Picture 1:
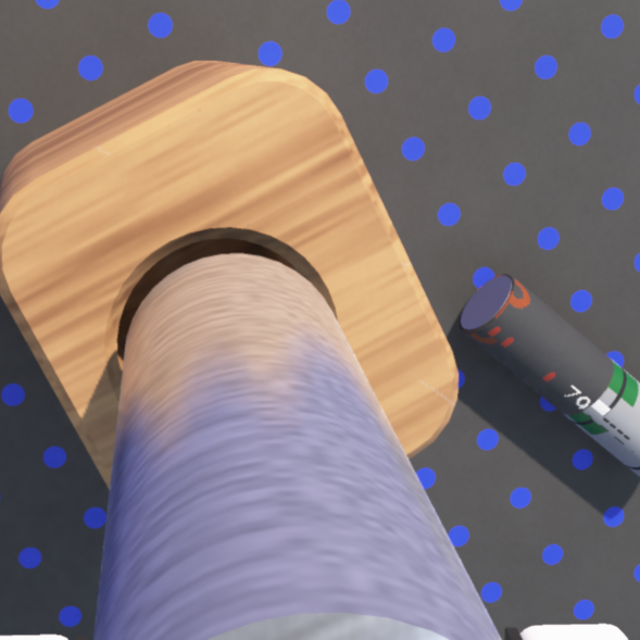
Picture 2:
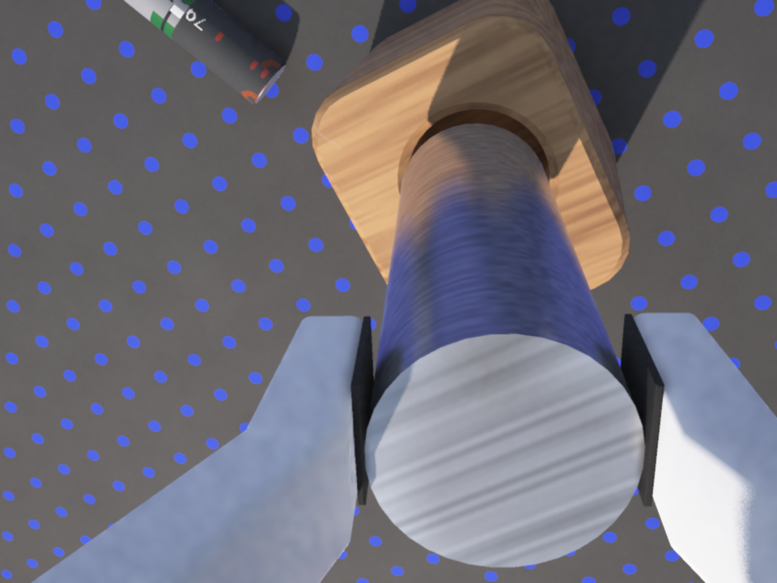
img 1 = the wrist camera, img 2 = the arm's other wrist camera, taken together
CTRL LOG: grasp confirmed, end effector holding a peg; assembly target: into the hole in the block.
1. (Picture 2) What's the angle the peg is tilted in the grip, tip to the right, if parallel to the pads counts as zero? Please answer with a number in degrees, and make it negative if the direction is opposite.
0
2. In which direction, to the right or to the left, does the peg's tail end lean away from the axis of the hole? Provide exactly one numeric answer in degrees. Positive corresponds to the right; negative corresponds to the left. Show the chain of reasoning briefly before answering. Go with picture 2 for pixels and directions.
Tip at (473, 196)
50 mm back along its center line: (485, 299)
If it were straight, that would be at (445, 310)
The difference has a component of 36.0 px to the right
At about 6.72 px/mm, that's 36.0 / 6.72 = 5.4 mm
Its tail end leans asin(5.4 / 50) = 6° that way, so its tip points to the left
Answer: 6
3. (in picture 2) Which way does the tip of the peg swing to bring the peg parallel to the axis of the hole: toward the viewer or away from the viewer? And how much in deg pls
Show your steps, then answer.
If it were straight, the peg would be seen about 21° from end-on
It's seen about 18° from end-on
Its tail end leans 21 - 18 = 3° toward the viewer, so its tip points away from the viewer
Answer: 3 degrees toward
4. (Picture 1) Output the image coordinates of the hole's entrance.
(223, 344)
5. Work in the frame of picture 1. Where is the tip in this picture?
(233, 360)
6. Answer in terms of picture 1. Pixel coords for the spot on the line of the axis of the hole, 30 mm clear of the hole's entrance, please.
(266, 411)
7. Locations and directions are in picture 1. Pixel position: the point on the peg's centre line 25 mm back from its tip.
(246, 428)
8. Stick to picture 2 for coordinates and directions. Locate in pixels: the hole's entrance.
(477, 182)
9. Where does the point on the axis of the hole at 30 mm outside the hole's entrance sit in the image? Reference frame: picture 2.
(463, 237)
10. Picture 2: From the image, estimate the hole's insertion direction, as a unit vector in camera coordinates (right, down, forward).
[0.17, -0.44, 0.88]
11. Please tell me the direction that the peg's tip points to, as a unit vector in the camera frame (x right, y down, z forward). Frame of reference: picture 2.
[0.06, -0.41, 0.91]
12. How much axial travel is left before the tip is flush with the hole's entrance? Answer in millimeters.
8.3 mm
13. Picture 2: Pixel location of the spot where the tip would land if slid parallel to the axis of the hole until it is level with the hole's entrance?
(477, 182)
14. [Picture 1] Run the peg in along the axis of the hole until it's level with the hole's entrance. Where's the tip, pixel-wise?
(223, 344)
